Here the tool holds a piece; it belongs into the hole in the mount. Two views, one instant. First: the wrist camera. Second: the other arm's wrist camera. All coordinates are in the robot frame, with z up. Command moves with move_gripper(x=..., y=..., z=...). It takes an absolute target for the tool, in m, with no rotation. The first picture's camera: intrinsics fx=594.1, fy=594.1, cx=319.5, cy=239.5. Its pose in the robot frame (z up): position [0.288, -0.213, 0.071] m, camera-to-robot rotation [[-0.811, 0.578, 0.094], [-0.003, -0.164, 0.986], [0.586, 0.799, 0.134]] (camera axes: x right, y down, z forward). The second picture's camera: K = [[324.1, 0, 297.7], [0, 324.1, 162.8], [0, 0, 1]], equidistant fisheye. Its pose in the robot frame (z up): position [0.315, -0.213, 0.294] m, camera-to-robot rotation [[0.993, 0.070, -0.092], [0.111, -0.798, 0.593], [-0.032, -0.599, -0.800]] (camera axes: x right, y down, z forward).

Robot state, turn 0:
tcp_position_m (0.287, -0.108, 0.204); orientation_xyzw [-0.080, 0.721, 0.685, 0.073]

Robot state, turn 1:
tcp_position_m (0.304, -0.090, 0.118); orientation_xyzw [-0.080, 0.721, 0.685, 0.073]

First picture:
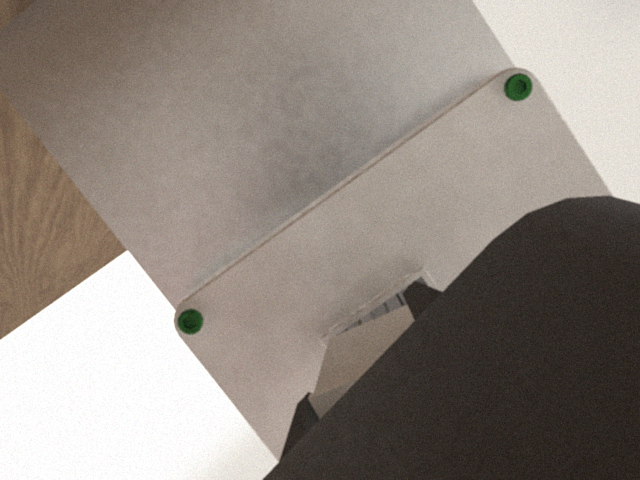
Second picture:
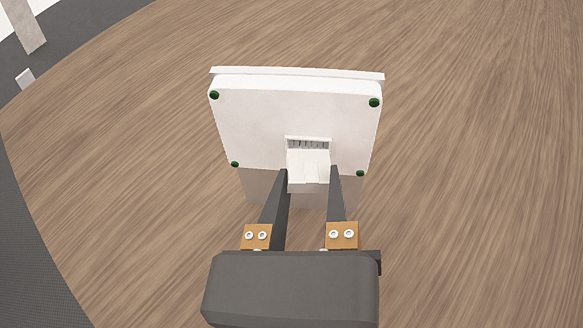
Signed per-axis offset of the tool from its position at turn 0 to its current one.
(0.017, 0.018, -0.086)
